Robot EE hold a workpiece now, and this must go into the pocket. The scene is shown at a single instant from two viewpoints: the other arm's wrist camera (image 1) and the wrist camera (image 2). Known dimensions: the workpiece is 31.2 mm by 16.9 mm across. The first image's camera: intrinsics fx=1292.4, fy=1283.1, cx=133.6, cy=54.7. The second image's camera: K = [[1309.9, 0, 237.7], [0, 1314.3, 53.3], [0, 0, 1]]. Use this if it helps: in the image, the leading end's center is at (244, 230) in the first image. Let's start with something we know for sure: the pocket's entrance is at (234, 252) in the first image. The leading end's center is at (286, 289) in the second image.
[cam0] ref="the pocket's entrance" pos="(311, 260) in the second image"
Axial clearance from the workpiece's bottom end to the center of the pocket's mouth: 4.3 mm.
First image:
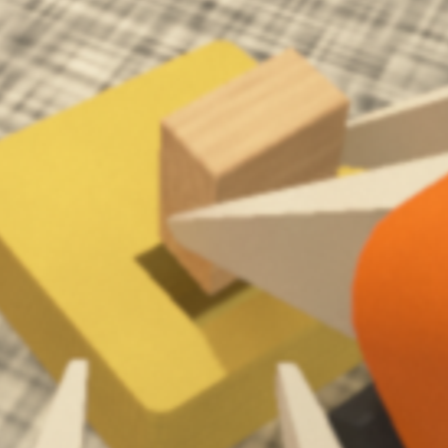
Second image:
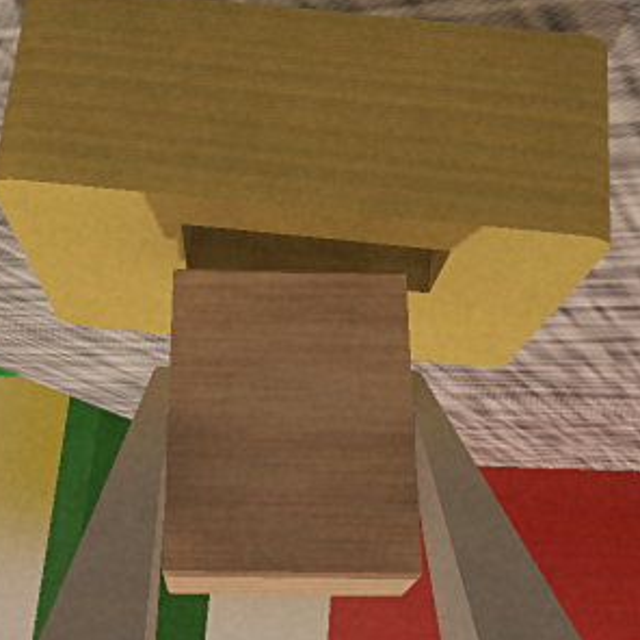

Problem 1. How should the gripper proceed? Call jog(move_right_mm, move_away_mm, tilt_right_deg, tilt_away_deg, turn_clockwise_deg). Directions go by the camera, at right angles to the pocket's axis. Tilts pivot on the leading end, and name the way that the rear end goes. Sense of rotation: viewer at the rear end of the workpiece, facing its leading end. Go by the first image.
jog(-1.6, -2.8, 1, 7, 0)
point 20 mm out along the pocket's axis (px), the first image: (241, 186)
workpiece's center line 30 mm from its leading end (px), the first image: (253, 138)
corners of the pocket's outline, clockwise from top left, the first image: (132, 257), (266, 185), (335, 247), (197, 328)
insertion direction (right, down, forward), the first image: [-0.02, 0.76, 0.65]
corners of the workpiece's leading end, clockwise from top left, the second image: (177, 268), (401, 271), (387, 308), (180, 306)
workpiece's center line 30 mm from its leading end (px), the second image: (288, 514)
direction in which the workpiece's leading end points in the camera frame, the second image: [0.01, -0.87, 0.48]
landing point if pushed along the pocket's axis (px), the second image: (289, 259)
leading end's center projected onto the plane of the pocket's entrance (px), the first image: (243, 243)
